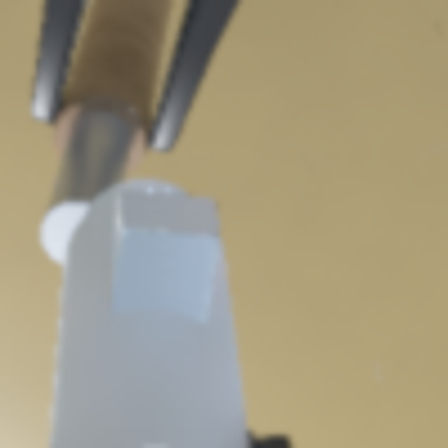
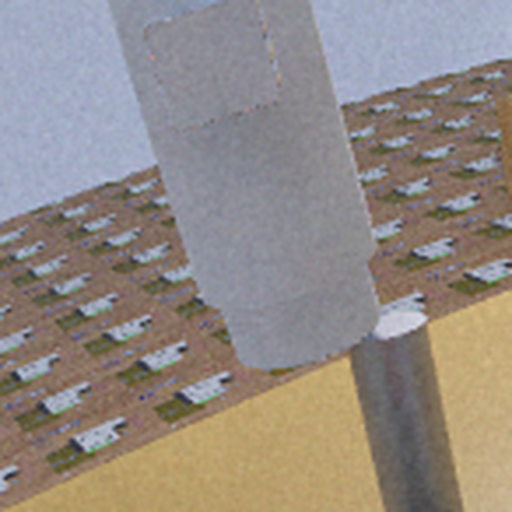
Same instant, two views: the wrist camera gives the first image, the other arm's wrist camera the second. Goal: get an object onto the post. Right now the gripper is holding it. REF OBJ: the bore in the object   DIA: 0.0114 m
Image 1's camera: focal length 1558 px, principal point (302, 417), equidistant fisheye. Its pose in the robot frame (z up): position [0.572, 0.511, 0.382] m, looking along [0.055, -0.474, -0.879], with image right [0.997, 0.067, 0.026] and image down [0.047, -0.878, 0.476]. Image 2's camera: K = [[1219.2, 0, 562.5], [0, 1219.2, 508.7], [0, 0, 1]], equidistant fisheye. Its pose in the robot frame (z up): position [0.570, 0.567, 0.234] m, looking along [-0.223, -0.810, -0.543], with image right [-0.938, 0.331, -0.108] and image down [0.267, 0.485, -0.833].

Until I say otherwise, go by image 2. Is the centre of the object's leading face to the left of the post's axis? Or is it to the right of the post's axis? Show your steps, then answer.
Leading end at (309, 335), post at (384, 325)
Gap along the axis ≈ 1.4 mm
Pushed straight on, it lands at (311, 346)
Its miss has a component of 75.6 px to the left
Scale that way ≈ 8.04 px/mm
Offset = 75.6 / 8.04 = 9.4 mm
Answer: left

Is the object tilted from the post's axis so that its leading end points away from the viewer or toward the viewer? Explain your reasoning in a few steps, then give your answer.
If it were straight, the object would be seen about 73° from end-on
It's seen about 69° from end-on
Its tail end leans 73 - 69 = 4° toward the viewer, so its leading end points away from the viewer
Answer: away
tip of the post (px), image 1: (78, 235)
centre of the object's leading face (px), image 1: (143, 238)
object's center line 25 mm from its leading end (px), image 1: (145, 318)
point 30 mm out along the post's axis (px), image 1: (53, 346)
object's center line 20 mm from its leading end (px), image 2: (263, 184)
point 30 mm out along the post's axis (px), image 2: (337, 90)
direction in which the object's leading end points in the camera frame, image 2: [0.19, 0.83, 0.53]
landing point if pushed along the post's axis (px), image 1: (144, 233)
